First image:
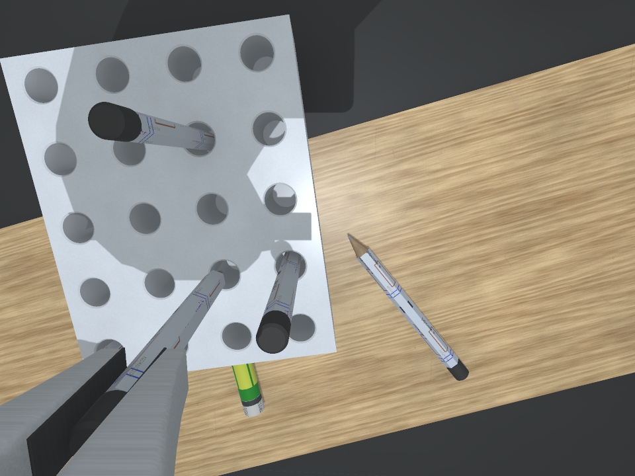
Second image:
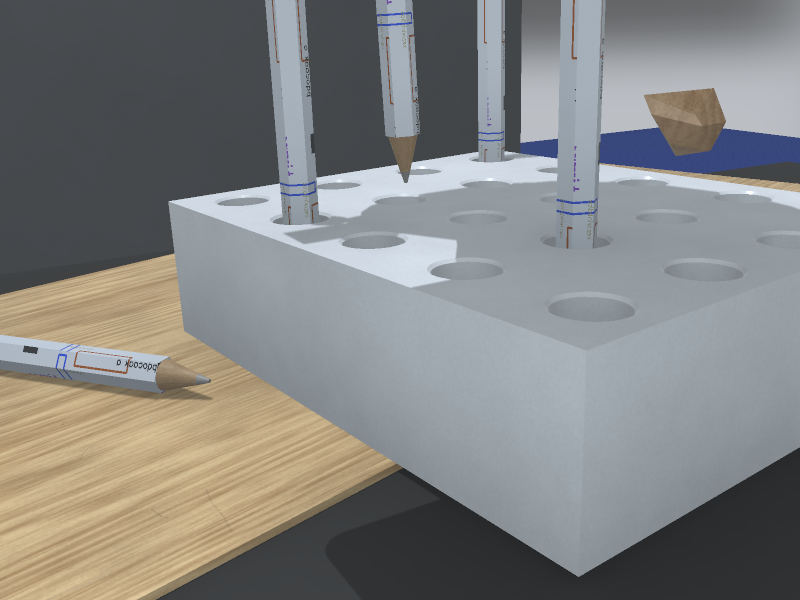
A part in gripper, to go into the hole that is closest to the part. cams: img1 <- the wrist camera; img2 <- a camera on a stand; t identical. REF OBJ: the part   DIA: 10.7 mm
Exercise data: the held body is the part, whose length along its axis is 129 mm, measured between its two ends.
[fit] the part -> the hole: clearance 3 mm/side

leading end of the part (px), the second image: (405,182)
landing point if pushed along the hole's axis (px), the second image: (406,200)
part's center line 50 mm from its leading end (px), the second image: (394,15)
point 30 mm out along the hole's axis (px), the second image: (397,103)
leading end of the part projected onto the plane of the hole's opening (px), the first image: (224,268)
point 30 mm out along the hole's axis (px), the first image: (209,293)
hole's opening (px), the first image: (224,275)
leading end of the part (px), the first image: (221,271)
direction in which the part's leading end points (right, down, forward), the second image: [0.07, 0.94, 0.33]
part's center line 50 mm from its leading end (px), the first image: (195,306)
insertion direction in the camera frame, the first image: [0.00, -0.19, 0.98]
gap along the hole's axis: 5.8 mm
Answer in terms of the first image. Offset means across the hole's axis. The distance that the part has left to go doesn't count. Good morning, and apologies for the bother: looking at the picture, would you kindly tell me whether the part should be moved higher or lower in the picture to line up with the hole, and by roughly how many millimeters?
Lower, by 3.8 mm
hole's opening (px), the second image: (400,199)
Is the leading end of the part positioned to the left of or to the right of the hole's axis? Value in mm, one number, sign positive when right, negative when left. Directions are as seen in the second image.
+1.9
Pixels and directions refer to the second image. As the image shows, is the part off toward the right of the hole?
Yes
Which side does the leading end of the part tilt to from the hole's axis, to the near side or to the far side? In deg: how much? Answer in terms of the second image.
far side, 1°
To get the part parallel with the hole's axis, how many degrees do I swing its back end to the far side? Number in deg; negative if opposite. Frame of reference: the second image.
+1
